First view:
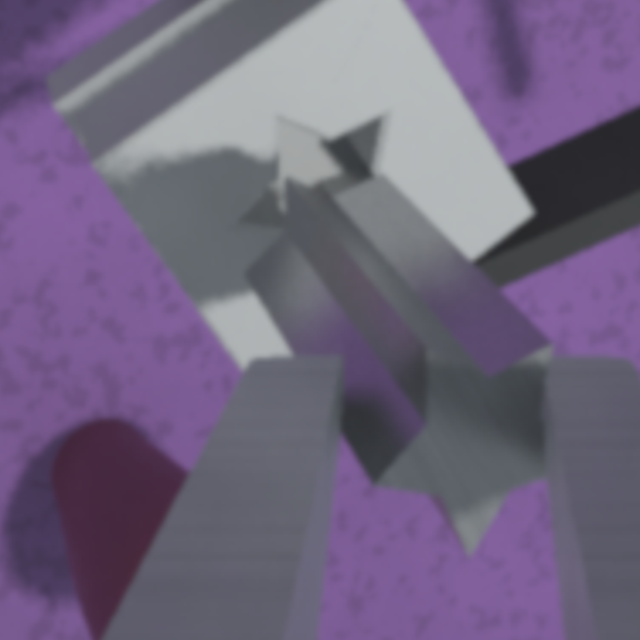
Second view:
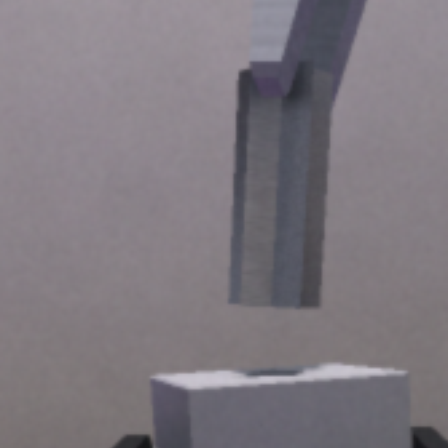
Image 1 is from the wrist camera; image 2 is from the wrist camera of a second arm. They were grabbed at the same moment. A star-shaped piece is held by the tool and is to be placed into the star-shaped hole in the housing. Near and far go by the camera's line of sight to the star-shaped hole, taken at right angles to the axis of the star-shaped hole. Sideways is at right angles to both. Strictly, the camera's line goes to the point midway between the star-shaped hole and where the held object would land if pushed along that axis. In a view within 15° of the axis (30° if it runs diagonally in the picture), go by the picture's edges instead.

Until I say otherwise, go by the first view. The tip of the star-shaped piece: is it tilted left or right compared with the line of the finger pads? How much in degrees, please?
left, 21°
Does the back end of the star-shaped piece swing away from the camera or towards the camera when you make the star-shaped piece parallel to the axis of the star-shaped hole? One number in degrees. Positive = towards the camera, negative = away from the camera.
-5
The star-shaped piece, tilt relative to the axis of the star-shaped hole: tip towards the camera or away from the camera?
away
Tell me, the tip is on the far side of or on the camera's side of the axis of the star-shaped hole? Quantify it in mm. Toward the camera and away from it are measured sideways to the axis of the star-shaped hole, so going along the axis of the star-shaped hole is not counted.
camera's side, 2 mm
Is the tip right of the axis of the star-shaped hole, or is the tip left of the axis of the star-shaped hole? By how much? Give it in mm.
left, 3 mm
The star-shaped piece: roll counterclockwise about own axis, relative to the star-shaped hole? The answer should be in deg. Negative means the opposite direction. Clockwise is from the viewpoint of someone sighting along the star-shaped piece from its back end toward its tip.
-3
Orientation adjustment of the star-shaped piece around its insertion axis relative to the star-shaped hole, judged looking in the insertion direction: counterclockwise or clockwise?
counterclockwise
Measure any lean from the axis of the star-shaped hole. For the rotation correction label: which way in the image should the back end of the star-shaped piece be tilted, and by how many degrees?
Left, 4°
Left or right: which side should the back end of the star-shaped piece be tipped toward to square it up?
Left
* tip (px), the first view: [327, 244]
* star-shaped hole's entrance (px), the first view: [326, 191]
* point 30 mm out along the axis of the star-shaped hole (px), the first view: [427, 352]
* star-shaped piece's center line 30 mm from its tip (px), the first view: [443, 392]
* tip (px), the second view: [272, 306]
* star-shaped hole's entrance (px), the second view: [270, 373]
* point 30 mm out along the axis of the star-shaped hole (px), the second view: [260, 186]
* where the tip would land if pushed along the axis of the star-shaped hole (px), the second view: [276, 372]
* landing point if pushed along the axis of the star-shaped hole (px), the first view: [297, 193]
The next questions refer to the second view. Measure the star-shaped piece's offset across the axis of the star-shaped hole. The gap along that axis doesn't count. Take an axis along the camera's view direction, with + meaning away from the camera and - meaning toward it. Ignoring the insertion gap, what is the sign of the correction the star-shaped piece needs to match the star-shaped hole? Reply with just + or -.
-
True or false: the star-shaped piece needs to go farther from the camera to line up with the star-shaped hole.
False
